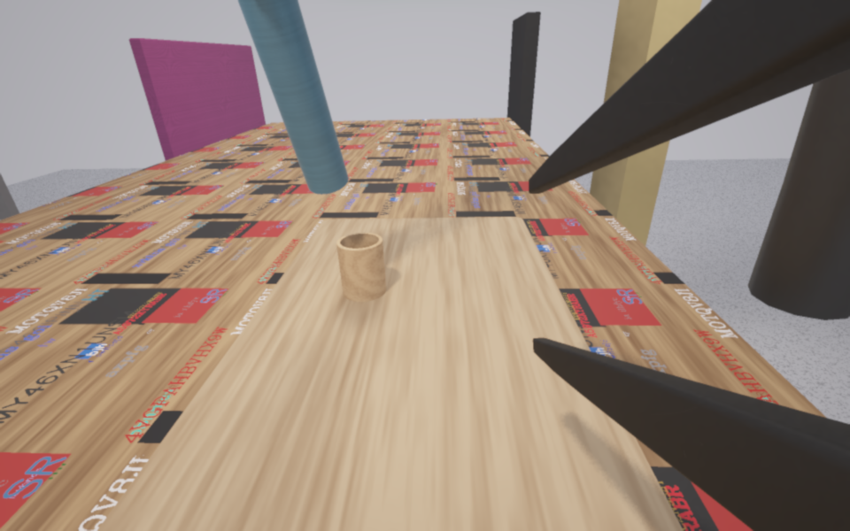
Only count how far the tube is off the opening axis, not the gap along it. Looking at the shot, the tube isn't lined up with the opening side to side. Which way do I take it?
Right
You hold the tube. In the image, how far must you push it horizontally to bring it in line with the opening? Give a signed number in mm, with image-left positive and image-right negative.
-17.6 mm
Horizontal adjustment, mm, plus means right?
17.6 mm
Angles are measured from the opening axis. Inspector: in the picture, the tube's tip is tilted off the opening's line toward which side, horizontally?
Right
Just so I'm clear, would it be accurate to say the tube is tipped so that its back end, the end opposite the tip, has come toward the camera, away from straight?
Yes
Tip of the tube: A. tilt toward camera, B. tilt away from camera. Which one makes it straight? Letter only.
A
